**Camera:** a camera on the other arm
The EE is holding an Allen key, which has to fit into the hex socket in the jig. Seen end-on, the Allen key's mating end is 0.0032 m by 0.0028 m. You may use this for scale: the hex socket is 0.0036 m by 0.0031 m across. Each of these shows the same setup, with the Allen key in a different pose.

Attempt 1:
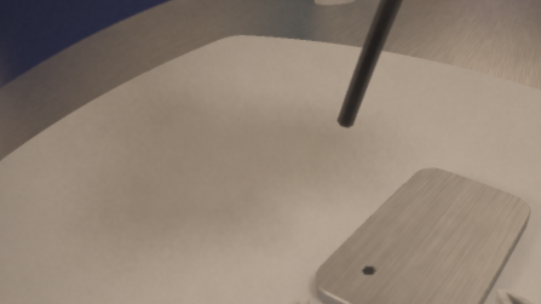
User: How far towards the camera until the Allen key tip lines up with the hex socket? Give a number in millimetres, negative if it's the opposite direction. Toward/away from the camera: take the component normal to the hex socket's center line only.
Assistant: -2
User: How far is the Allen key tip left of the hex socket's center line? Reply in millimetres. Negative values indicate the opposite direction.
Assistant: 4
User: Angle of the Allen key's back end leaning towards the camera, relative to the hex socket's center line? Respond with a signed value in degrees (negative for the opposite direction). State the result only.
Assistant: 10
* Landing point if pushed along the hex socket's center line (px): x=353, y=276

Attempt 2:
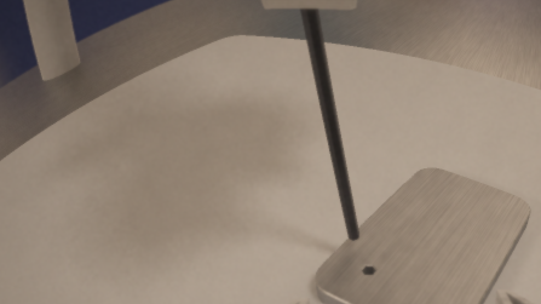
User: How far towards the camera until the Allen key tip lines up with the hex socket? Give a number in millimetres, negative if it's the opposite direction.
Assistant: 9
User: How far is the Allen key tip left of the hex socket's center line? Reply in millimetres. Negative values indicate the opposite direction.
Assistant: 4
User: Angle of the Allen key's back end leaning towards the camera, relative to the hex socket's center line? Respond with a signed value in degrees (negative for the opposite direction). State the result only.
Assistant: 5
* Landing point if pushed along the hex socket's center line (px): x=354, y=246

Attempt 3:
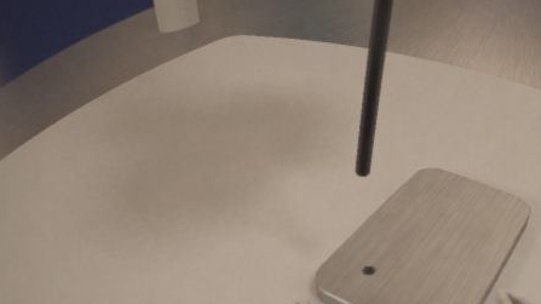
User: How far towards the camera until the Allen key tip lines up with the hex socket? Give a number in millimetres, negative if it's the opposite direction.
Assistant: 1
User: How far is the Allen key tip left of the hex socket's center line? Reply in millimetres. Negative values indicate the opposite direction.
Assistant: 1
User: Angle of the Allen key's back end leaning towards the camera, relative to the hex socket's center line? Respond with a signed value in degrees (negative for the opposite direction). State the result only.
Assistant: -1
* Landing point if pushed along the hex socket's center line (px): x=365, y=267

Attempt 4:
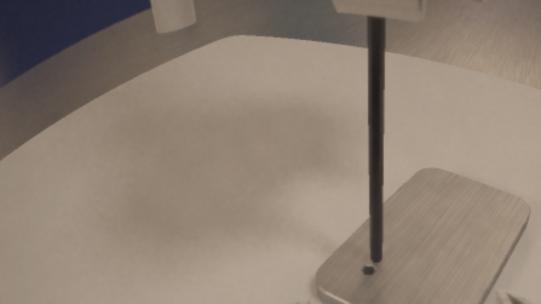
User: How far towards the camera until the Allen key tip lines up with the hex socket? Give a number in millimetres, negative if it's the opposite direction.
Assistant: 2
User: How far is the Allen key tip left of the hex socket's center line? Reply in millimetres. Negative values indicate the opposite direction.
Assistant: -2
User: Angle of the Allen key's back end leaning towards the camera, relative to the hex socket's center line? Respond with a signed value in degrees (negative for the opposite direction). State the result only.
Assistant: 0
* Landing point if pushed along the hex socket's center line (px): x=376, y=262

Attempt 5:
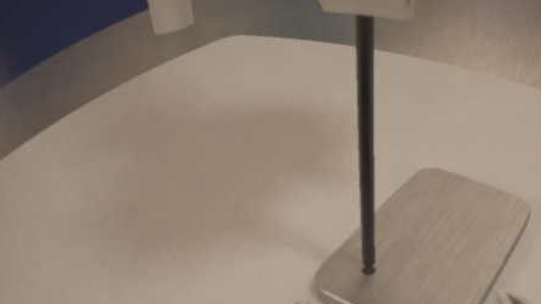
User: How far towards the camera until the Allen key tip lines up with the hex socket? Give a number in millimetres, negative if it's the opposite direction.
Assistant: 0
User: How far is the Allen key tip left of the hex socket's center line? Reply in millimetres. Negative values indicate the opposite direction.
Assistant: 0
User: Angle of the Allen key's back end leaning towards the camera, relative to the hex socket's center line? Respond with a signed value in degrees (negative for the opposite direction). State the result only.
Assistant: 0
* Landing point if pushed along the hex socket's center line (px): x=368, y=269

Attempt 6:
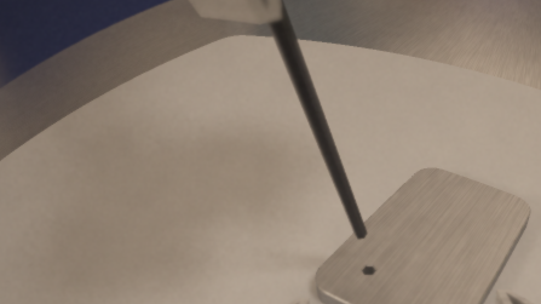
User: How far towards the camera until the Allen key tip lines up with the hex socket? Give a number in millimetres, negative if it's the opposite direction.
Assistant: 2
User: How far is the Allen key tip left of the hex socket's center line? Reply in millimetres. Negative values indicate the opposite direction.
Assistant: 2
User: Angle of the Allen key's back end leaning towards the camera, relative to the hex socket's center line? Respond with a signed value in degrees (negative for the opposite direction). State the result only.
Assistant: 17
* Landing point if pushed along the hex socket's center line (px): x=362, y=264

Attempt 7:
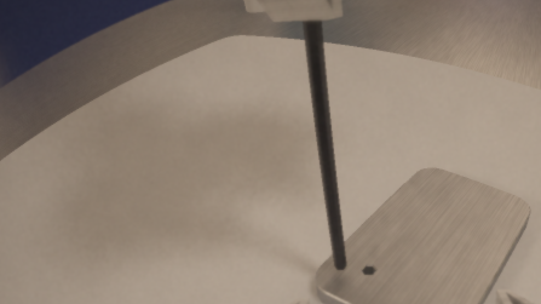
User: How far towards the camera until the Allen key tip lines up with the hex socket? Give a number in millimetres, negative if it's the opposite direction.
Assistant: 0
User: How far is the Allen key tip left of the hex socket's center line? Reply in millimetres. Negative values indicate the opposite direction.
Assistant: 7
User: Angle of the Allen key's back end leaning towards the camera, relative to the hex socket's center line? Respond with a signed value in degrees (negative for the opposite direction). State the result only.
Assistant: 1
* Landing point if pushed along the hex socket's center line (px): x=341, y=272

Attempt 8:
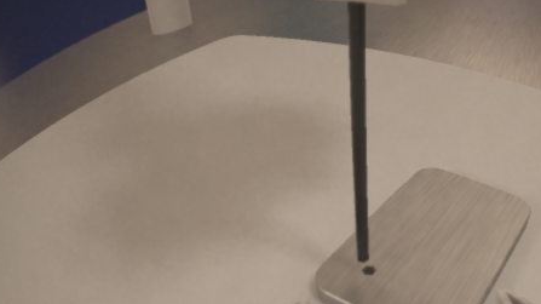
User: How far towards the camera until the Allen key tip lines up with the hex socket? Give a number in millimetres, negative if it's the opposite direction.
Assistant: -1
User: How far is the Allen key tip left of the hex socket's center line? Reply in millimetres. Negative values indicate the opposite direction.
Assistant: 1
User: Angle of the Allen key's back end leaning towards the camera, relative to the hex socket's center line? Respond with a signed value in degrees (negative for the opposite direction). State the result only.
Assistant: 0
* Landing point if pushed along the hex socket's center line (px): x=363, y=271
